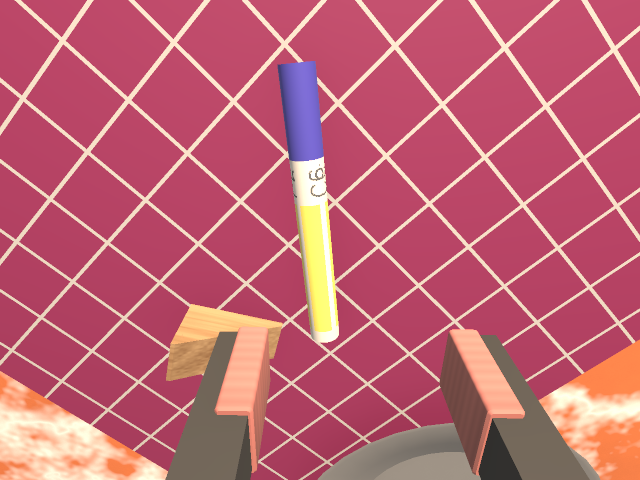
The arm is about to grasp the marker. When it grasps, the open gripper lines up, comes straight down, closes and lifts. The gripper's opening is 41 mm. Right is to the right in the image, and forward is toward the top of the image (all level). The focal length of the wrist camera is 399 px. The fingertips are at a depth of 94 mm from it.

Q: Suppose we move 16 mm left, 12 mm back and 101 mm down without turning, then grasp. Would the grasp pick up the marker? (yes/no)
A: no

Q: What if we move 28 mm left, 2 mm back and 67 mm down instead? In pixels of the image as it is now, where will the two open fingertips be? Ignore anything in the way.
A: [217, 245] and [322, 246]

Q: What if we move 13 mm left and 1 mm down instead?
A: [213, 353] and [385, 355]
